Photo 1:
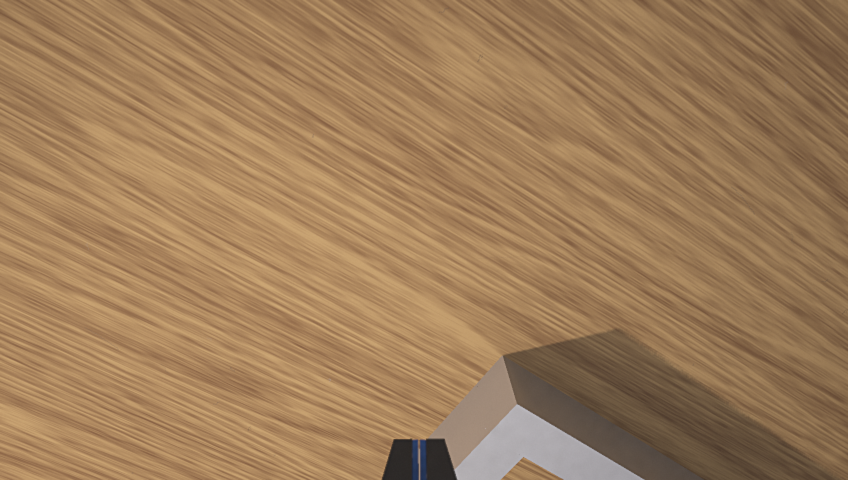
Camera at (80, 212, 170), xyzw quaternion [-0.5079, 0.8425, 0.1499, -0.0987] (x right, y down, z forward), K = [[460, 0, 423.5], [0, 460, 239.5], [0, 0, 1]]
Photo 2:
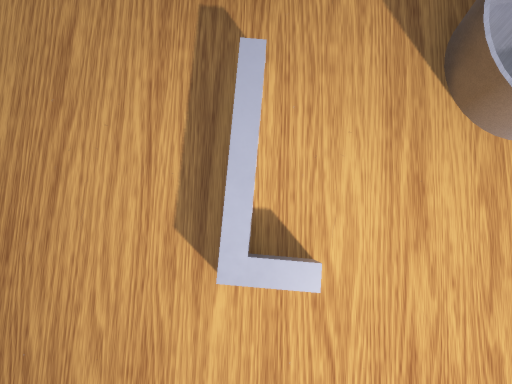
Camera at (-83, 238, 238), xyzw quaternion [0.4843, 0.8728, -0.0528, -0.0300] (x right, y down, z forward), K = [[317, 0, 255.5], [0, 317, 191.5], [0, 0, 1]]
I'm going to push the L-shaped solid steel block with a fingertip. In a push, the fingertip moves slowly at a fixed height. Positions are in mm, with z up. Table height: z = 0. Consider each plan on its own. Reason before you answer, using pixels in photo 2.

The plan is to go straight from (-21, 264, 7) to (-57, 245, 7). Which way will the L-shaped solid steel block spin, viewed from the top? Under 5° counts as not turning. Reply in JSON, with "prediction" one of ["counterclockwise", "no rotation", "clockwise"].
Center of mass: (251, 184)
Path: (239, 327) to (245, 268)
The line of the push goes through the center of mass.
That leaves almost no lever to turn it.
Answer: {"prediction": "no rotation"}

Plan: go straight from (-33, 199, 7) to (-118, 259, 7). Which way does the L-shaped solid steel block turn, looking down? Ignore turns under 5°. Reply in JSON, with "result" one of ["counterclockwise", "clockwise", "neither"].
Center of mass: (251, 184)
Path: (171, 262) to (305, 205)
Looking along the push, its line passes 28 mm right of the center of mass.
Pushing on the right turns it counterclockwise.
Answer: {"result": "counterclockwise"}

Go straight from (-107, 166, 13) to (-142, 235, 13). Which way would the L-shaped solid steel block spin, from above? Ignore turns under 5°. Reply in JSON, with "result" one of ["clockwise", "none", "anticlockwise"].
Center of mass: (251, 184)
Path: (189, 150) to (295, 159)
Looking along the push, its line passes 21 mm left of the center of mass.
Pushing on the left turns it clockwise.
Answer: {"result": "clockwise"}

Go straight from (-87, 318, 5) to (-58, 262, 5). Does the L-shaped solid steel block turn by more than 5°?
Center of mass: (251, 184)
Path: (353, 286) to (265, 278)
Looking along the push, its line passes 65 mm left of the center of mass.
Pushing on the left turns it clockwise.
Answer: Yes
